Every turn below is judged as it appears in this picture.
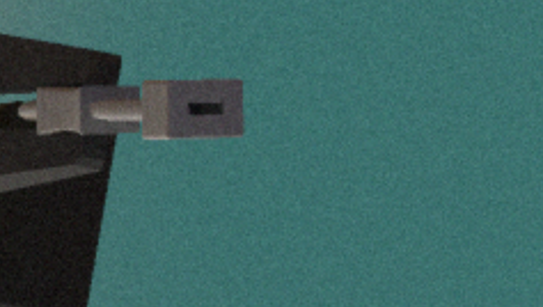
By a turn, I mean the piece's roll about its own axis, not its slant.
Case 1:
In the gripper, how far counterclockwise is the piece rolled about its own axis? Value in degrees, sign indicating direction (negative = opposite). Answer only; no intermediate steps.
11.2
